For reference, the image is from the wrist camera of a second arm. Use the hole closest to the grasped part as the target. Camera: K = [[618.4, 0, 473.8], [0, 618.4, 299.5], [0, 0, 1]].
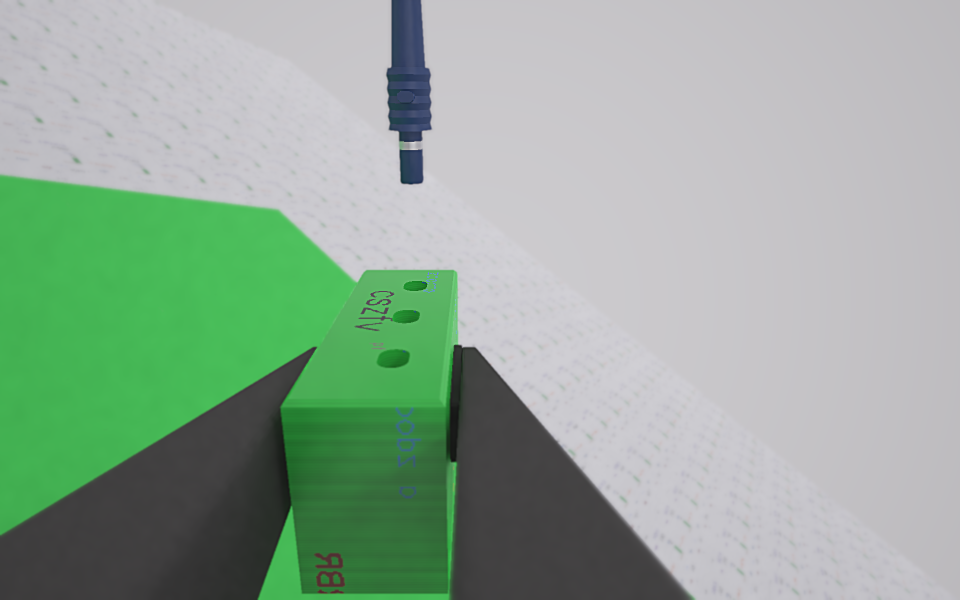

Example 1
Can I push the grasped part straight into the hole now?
Yes. It's lined up and straight, so guide it straight in.
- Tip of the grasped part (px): (412, 182)
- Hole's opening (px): (415, 285)
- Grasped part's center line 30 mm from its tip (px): (407, 50)
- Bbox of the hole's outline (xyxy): [403, 280, 427, 290]
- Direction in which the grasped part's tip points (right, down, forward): [0.00, 0.95, 0.32]
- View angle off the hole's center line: 73 deg
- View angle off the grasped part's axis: 82 deg
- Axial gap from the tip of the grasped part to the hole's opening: 26.6 mm
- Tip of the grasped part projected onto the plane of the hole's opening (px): (415, 285)
